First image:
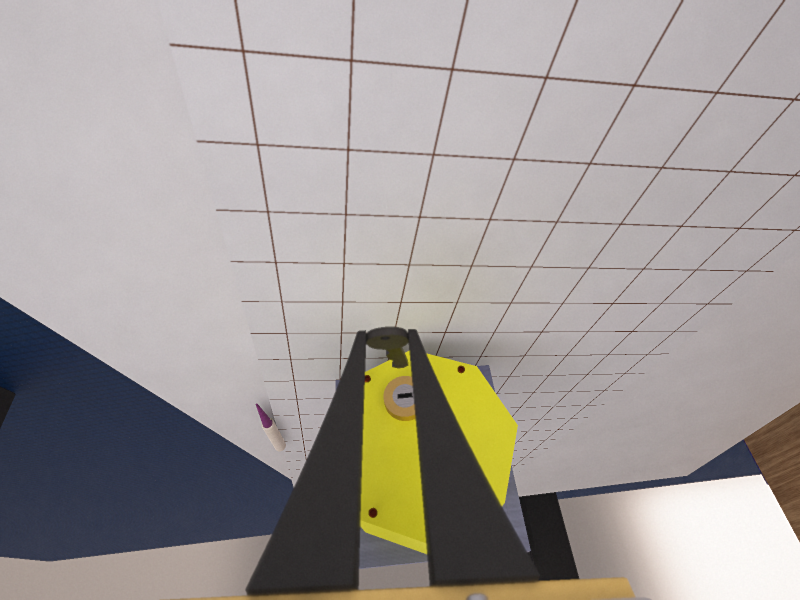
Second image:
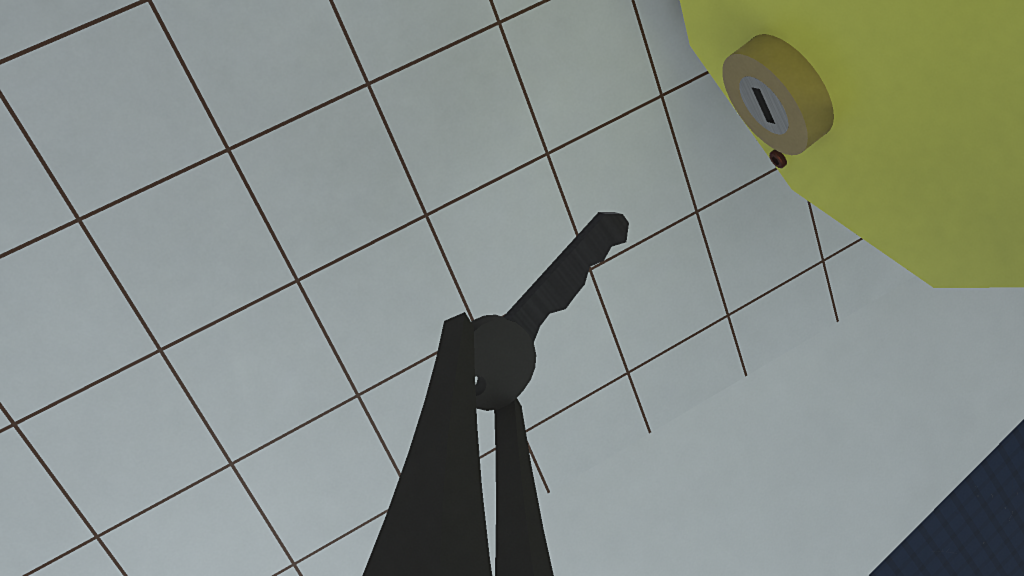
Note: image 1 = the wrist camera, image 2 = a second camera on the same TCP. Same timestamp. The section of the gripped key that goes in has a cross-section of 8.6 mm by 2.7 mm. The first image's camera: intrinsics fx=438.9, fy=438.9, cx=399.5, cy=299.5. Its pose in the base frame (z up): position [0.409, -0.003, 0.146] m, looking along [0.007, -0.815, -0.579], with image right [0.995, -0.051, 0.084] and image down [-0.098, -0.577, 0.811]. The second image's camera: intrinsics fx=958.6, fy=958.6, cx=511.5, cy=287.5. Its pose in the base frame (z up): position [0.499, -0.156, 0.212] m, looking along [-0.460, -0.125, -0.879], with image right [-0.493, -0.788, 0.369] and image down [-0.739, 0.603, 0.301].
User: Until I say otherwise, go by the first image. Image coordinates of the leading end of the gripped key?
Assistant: (400, 365)

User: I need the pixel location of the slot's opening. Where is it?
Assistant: (405, 395)

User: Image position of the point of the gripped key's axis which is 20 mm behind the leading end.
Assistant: (394, 353)

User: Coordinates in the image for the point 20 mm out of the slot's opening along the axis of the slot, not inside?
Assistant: (403, 381)

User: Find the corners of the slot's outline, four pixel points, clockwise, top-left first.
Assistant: (397, 394), (412, 392), (412, 397), (397, 398)

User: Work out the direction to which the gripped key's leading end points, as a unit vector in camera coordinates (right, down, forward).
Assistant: [0.14, 0.42, 0.89]

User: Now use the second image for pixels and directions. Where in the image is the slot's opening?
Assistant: (763, 105)

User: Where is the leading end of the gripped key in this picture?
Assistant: (622, 217)

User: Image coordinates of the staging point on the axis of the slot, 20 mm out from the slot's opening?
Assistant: (690, 161)

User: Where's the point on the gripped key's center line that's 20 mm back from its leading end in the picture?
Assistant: (559, 287)

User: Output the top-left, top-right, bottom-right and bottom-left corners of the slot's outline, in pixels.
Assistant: (751, 87), (759, 88), (775, 124), (767, 121)

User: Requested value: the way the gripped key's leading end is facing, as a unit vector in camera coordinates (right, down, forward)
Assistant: [0.66, -0.72, 0.21]

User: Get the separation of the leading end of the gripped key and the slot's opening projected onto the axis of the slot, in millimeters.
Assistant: 38.9 mm

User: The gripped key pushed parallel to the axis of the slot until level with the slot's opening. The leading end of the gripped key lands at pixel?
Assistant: (764, 107)

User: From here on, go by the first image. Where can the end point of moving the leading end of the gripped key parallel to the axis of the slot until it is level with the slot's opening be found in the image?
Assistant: (404, 395)

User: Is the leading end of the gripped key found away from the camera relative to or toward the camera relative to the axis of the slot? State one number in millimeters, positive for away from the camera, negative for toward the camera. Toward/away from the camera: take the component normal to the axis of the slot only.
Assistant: 0.0

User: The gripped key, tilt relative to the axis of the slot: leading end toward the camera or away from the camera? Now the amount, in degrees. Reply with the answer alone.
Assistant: Away, 9°

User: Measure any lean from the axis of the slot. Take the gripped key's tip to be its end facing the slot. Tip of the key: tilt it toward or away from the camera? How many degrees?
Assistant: Toward, 9°

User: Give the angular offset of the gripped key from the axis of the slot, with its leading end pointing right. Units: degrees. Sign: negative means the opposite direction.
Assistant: +6

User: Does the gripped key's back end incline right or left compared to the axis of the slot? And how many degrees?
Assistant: Left, 6°

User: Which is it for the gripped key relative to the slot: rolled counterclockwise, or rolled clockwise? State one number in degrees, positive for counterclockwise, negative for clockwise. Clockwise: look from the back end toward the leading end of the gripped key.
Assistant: -2

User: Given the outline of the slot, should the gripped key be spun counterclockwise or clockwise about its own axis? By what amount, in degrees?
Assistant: Counterclockwise, 2°

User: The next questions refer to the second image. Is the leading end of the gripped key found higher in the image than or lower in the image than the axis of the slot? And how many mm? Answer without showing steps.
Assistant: Lower, 0.5 mm
